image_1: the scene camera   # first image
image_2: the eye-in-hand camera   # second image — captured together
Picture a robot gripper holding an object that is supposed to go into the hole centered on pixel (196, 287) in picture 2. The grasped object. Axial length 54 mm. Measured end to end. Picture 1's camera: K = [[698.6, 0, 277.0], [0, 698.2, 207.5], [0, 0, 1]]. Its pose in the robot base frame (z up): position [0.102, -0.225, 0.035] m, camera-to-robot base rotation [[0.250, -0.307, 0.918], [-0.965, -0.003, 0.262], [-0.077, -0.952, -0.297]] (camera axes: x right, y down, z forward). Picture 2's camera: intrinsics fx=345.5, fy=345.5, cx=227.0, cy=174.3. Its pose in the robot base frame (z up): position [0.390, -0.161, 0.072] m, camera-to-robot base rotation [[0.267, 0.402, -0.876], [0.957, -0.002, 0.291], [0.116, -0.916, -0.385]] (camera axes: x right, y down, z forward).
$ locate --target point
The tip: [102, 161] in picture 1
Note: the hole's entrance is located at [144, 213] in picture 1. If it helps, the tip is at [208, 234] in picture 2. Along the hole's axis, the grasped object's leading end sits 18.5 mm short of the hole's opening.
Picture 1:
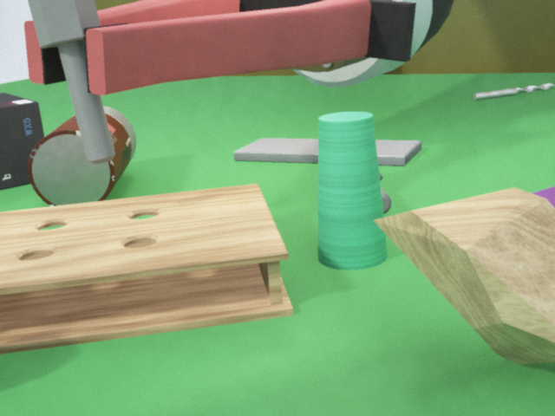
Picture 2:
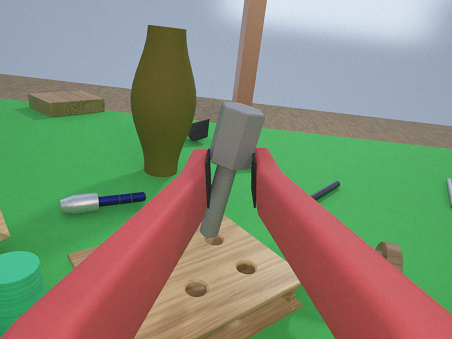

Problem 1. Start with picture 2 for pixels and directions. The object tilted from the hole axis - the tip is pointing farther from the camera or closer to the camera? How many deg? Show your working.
If it were straight, the object would be seen about 57° from end-on
It's seen about 57° from end-on
Its rear end leans 57 - 57 = 0°
Answer: 0°
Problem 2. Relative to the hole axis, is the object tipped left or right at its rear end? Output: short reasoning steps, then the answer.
Tip at [208, 234]
50 mm back along its center line: [240, 118]
If it were straight, that would be at [221, 115]
The difference has a component of 19.4 px right
At about 2.81 px/mm, that's 19.4 / 2.81 = 6.9 mm
Its rear end leans asin(6.9 / 50) = 8° that way, so its tip points left
Answer: Right
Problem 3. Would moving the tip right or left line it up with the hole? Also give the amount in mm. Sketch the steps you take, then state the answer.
Tip at [208, 234], hole at [196, 287]
Gap along the axis ≈ 18.5 mm
Pushed straight in, it lands at [204, 270]
Its miss has a component of 6.1 px right
Scale that way ≈ 2.4 px/mm
Offset = 6.1 / 2.4 = 2.5 mm
Answer: Left, 2.5 mm
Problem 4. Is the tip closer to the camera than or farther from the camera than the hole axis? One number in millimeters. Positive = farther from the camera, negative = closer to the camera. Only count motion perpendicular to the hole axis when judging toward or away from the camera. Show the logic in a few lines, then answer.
Picture 2: tip at [208, 234], hole at [196, 287]
Picture 1: tip at [102, 161], hole at [144, 213]
Let g be the gap along the axis, d the offset away from picture 2's camera, and s the offset to the right in picture 2
s ≈ 2.5 mm
In picture 2 it looks 21.1 mm out along the axis: 0.75 g + 0.66 d - 0.01 s = 21.1
In picture 1 it looks 15.9 mm out along the axis: 0.96 g - 0.21 d + 0.19 s = 15.9
Solving: g = 18.5 mm, d = 11.0 mm
Answer: 11.0
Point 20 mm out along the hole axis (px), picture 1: [134, 148]
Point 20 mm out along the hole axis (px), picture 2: [200, 246]
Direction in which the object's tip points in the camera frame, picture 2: [-0.25, 0.89, 0.38]
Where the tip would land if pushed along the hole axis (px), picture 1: [112, 224]
